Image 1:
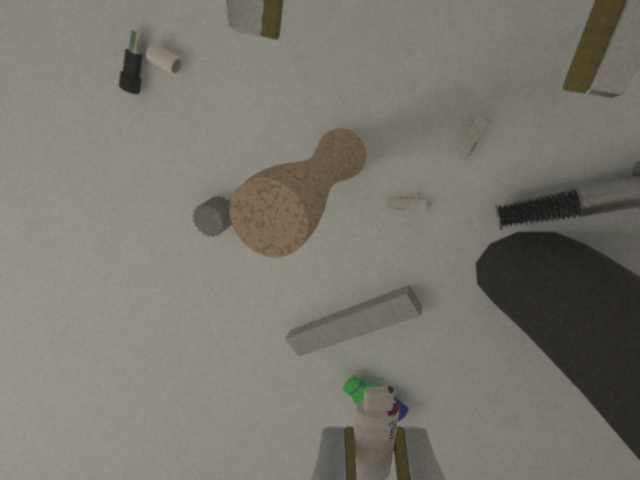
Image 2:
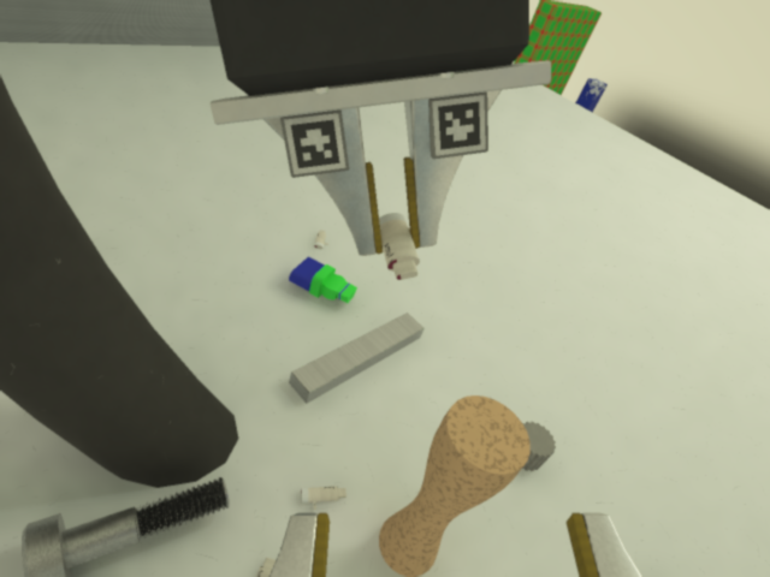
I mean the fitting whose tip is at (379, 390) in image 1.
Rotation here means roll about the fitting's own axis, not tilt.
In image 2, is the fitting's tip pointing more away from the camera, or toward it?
toward
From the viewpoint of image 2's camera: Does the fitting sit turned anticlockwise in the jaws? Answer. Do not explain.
yes
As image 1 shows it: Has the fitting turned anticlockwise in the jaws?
yes
